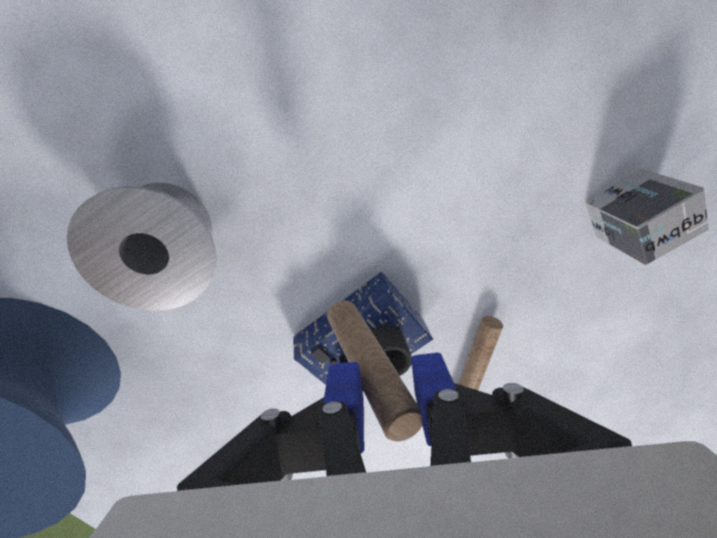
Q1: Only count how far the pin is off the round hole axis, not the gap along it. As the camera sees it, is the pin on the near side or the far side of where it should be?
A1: the near side
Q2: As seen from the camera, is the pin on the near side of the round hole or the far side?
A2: near
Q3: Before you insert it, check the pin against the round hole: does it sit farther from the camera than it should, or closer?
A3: Closer
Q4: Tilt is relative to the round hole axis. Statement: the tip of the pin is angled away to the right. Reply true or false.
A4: false
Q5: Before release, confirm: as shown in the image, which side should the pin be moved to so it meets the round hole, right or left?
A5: Right
